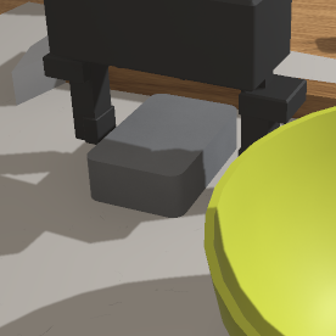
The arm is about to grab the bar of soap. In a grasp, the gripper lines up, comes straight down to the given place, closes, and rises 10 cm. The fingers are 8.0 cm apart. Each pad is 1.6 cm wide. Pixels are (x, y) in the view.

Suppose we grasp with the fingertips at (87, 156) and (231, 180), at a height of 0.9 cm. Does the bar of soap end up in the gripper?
Yes.
